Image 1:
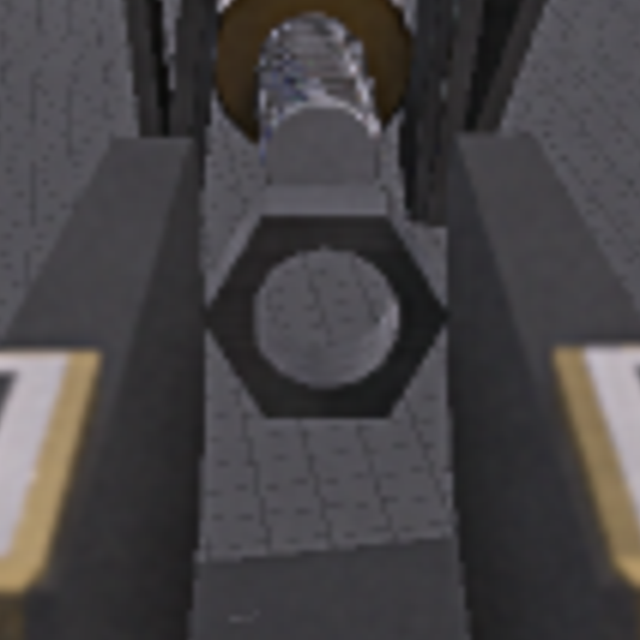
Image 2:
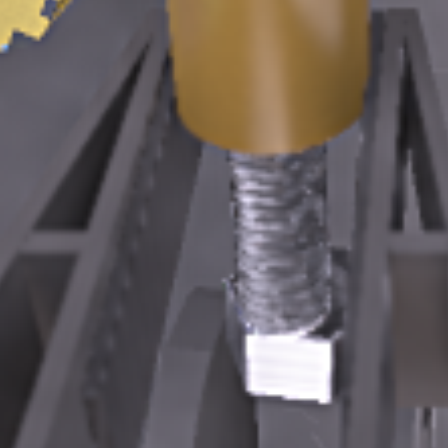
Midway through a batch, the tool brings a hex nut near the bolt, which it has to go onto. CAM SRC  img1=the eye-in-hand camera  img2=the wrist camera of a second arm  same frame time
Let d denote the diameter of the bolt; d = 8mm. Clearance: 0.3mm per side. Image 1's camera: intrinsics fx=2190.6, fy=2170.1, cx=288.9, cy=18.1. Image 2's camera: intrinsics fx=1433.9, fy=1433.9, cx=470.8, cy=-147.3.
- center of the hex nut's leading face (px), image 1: (324, 280)
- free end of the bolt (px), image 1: (321, 158)
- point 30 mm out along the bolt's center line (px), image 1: (341, 349)
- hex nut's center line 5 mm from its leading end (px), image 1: (325, 308)
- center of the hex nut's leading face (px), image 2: (304, 288)
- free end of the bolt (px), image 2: (285, 307)
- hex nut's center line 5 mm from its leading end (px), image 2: (304, 331)
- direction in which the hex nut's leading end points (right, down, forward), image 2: [0.05, -0.92, -0.39]
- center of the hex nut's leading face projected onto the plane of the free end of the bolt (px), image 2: (302, 253)
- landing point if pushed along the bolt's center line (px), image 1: (322, 257)
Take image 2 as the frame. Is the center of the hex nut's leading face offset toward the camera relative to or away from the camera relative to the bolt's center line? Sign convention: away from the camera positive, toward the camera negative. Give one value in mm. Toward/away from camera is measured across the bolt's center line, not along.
6.6
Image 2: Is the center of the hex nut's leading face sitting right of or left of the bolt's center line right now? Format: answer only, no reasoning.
right
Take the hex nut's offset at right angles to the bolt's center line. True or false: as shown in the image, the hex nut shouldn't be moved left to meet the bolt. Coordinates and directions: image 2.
False
